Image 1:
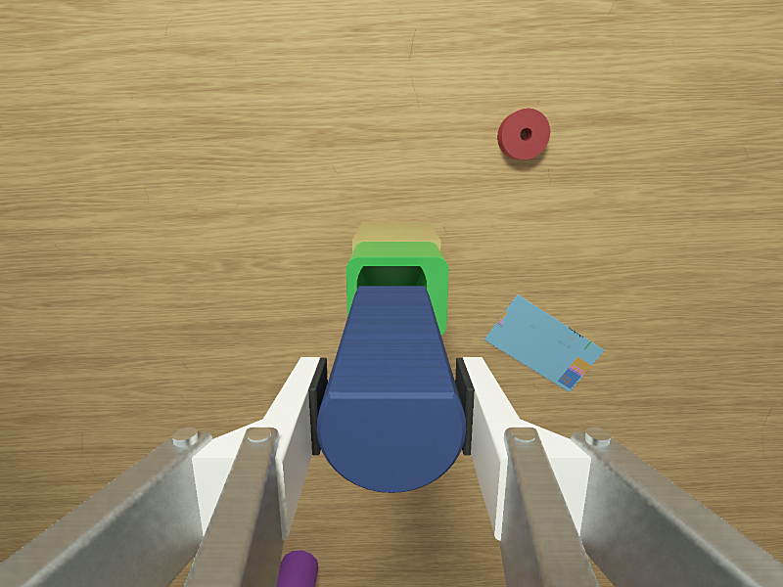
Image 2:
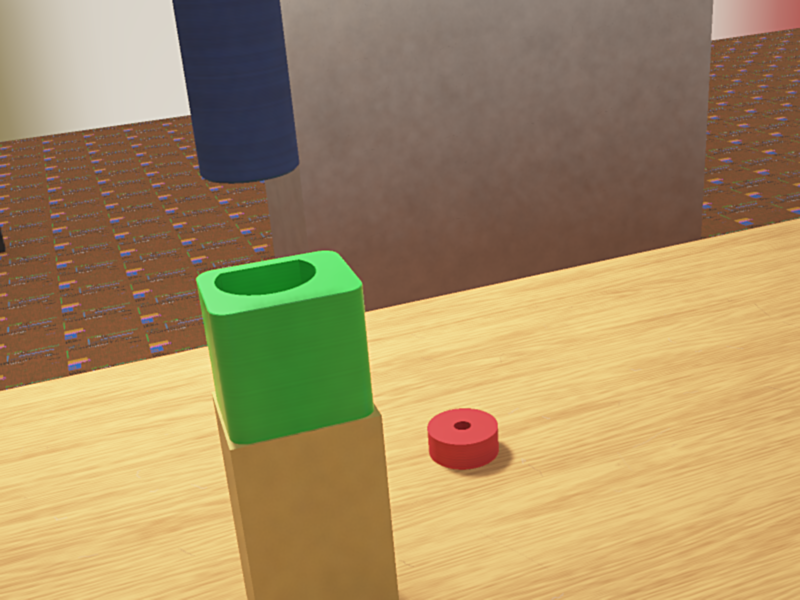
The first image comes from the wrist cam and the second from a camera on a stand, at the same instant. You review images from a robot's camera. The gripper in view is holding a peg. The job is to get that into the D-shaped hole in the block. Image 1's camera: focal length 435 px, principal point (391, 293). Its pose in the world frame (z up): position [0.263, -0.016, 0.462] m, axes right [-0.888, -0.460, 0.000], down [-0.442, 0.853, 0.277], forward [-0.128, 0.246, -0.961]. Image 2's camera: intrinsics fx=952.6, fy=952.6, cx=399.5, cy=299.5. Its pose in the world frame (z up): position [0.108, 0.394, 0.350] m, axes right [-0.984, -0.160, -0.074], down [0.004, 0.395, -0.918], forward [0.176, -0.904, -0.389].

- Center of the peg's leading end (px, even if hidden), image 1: (391, 307)
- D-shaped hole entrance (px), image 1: (391, 286)
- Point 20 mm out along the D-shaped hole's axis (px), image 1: (391, 296)
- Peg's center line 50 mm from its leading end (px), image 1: (391, 345)
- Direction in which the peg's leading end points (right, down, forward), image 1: [0.00, -0.27, 0.96]
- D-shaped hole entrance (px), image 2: (265, 275)
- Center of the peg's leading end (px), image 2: (250, 170)
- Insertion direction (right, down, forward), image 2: [0.07, 0.92, 0.39]
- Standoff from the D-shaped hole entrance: 44.2 mm
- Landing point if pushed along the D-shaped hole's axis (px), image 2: (264, 274)
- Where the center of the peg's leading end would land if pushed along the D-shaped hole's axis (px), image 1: (391, 284)
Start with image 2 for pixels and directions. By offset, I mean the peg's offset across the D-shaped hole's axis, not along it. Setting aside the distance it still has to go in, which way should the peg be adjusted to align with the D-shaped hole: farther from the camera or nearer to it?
Nearer
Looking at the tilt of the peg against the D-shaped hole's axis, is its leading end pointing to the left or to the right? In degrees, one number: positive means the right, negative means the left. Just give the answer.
0
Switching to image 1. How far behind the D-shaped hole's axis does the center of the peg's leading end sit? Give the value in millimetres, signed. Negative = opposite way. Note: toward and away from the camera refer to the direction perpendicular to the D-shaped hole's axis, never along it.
-1.5
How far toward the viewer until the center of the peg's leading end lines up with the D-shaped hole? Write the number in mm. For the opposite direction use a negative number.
-1.5
